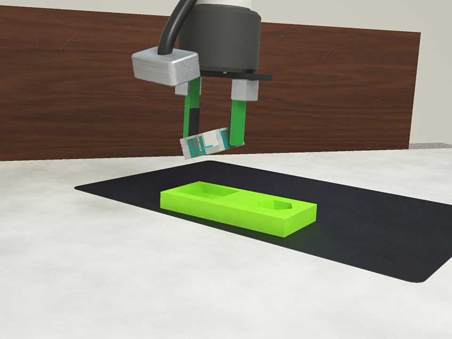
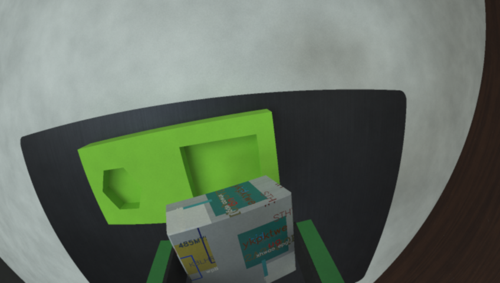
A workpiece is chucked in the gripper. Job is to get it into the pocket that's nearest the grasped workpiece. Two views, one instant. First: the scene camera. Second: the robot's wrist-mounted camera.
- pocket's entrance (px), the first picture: (208, 191)
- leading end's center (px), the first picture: (215, 152)
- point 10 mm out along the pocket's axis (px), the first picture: (208, 182)
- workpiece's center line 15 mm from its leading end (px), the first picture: (211, 138)
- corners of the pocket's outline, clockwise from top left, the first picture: (176, 191), (203, 183), (239, 191), (214, 199)
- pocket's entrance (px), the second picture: (224, 176)
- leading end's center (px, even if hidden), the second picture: (228, 231)
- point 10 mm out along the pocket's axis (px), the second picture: (223, 183)
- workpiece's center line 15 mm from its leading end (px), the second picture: (238, 249)
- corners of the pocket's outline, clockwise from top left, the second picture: (179, 147), (256, 134), (265, 201), (197, 211)
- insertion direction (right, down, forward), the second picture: [-0.09, -0.26, 0.96]
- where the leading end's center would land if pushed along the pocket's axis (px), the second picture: (228, 190)
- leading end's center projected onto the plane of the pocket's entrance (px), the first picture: (213, 189)
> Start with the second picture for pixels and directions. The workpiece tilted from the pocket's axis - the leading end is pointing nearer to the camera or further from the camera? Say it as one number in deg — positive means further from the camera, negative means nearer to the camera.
6.6
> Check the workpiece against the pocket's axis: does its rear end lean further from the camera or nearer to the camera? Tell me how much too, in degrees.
6.6° nearer
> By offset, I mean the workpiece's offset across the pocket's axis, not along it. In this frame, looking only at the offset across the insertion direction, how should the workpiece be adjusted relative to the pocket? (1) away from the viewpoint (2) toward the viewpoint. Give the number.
2
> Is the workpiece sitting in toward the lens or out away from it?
out
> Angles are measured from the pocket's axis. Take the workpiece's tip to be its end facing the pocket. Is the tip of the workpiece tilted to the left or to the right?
The tip is tilted to the left.
